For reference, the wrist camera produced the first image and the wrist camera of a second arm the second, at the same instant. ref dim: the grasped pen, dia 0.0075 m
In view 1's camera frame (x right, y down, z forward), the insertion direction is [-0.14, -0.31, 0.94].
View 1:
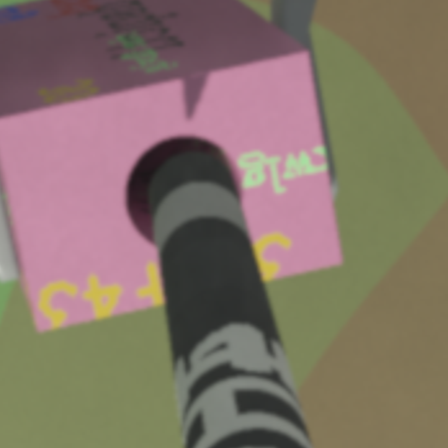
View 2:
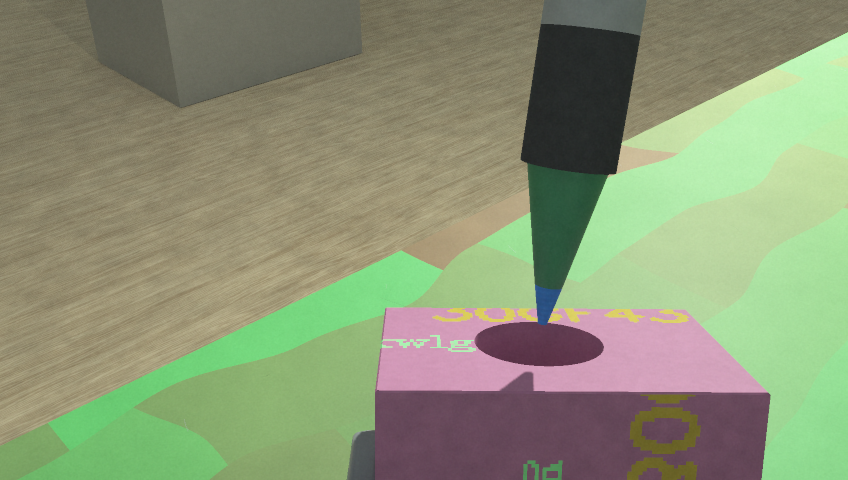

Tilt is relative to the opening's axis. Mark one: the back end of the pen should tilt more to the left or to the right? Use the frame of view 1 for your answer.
right

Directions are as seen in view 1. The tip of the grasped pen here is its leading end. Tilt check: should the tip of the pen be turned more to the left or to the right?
left

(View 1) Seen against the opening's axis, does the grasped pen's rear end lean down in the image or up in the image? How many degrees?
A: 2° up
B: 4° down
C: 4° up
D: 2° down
D

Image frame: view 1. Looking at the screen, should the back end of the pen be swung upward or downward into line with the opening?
upward

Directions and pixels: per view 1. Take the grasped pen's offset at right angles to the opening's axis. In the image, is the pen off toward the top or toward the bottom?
Top

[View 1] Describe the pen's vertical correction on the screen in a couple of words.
Move it down

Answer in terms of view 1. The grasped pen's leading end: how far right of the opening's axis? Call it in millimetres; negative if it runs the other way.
-0.4
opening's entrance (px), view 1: (183, 194)
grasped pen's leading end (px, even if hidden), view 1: (185, 158)
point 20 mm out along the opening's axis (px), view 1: (222, 246)
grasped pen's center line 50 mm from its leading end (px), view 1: (222, 330)
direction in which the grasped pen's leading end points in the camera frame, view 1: [-0.03, -0.34, 0.94]
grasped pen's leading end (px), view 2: (542, 323)
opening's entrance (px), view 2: (538, 342)
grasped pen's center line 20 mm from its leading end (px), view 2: (582, 76)
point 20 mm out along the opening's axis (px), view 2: (548, 111)
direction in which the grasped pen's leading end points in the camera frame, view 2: [-0.12, 0.97, 0.22]
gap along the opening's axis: 3.1 mm
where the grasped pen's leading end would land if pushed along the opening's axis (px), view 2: (540, 359)
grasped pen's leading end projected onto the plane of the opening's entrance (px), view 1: (180, 151)

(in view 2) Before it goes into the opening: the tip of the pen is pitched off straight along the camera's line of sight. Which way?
Toward the lens

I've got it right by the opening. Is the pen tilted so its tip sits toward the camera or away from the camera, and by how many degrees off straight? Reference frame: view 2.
Tip toward the camera, 2°
